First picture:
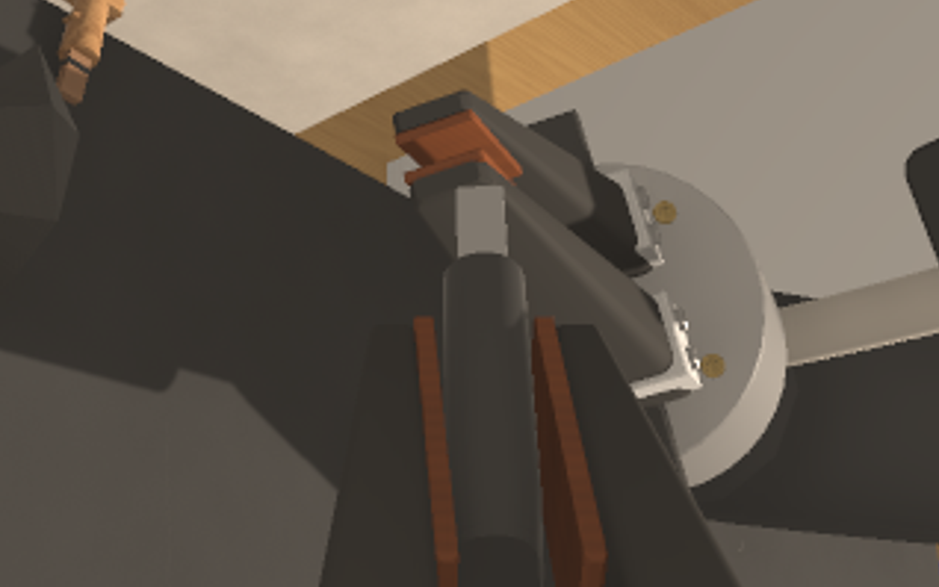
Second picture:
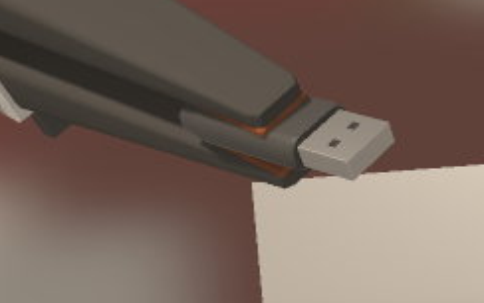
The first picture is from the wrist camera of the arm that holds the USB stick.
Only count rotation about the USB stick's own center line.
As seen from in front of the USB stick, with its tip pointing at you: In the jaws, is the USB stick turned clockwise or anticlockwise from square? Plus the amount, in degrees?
clockwise, 6°
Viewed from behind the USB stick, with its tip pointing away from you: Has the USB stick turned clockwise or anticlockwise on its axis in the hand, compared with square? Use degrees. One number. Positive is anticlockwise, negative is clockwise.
+6
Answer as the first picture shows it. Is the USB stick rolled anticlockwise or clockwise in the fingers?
anticlockwise
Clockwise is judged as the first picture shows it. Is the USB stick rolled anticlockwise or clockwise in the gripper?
anticlockwise
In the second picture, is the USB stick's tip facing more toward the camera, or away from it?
toward
